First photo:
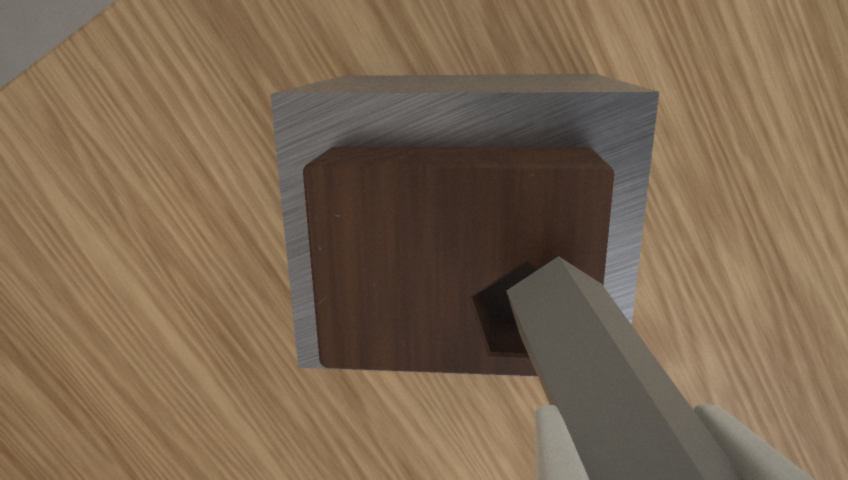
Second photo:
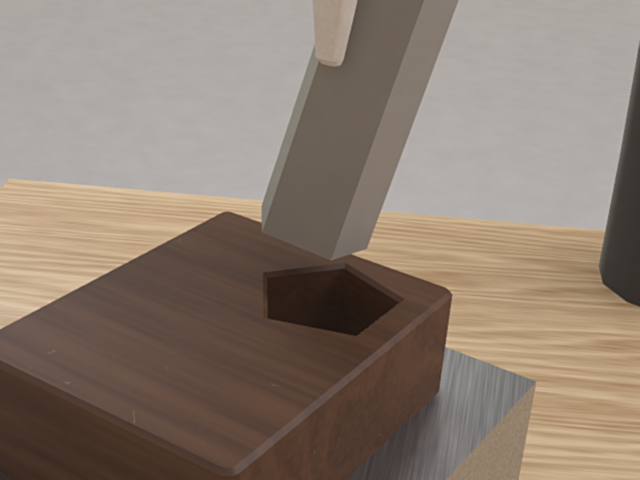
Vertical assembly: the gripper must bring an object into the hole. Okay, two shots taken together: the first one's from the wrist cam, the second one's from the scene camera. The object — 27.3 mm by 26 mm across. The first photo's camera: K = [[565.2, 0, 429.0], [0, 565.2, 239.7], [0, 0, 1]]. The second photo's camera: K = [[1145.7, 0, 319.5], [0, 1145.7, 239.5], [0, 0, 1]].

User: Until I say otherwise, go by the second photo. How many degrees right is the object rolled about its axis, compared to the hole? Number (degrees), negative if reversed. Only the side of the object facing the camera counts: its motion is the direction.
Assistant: -1
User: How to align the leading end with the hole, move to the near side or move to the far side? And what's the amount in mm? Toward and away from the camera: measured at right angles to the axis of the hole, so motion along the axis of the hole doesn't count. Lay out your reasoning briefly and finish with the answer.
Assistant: The second photo: leading end at (309, 232), hole at (326, 296)
The first photo: leading end at (552, 300), hole at (524, 315)
Let g be the gap along the axis, d the offset away from the second photo's camera, and s the offset to the right in the second photo
s ≈ -5.2 mm
In the second photo it looks 14.6 mm out along the axis: 0.87 g + 0.49 d + 0.01 s = 14.6
In the first photo it looks 8.5 mm across the axis (right is positive): 0.93 d + 0.36 s = 8.5
Solving: g = 10.6 mm, d = 11.2 mm
Answer: near side, 11.2 mm
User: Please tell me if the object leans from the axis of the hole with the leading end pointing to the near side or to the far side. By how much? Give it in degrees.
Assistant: near side, 6 deg
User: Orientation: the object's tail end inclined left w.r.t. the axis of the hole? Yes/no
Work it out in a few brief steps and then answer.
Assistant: Leading end at (309, 232)
50 mm back along its center line: (379, 29)
If it were straight, that would be at (324, 23)
The difference has a component of 56.2 px right
At about 4.6 px/mm, that's 56.2 / 4.6 = 12.2 mm
Its tail end leans asin(12.2 / 50) = 14° that way, so its leading end points left
Answer: no
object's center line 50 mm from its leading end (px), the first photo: (630, 439)
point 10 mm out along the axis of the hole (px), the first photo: (526, 331)
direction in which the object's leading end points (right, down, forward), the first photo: [-0.13, -0.47, 0.87]
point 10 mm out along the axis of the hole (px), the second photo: (330, 257)
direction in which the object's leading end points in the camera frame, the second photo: [-0.31, 0.89, 0.34]
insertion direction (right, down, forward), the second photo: [-0.07, 0.89, 0.44]
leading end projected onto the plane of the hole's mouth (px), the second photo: (306, 272)
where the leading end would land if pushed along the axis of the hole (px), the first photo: (548, 285)
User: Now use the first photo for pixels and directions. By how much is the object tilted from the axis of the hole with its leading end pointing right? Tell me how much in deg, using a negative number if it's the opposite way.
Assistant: -10
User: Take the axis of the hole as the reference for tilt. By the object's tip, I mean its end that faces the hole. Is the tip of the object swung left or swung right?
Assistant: It's swung left.
